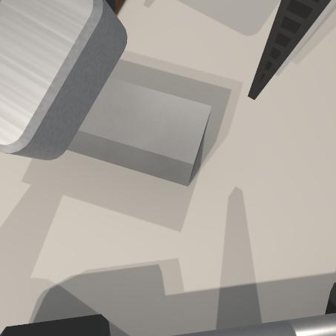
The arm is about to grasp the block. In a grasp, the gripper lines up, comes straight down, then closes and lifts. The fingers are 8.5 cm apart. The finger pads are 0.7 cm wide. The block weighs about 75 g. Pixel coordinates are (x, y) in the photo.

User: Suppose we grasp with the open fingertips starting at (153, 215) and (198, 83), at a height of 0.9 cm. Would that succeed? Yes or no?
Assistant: Yes
